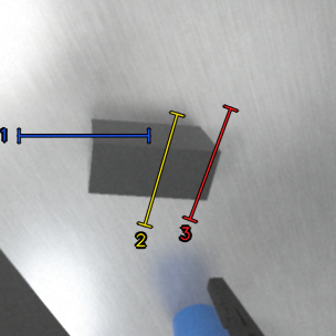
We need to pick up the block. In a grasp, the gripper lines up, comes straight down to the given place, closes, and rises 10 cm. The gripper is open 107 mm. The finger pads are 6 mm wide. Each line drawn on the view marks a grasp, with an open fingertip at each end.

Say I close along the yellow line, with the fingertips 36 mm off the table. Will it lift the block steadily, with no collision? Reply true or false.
true
